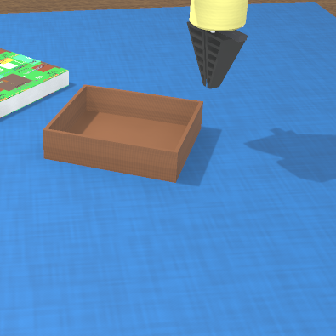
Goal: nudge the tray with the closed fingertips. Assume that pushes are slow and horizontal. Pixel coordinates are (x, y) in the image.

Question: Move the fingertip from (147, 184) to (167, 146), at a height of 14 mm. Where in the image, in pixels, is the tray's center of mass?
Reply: (125, 134)

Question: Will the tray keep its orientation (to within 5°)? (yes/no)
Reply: no
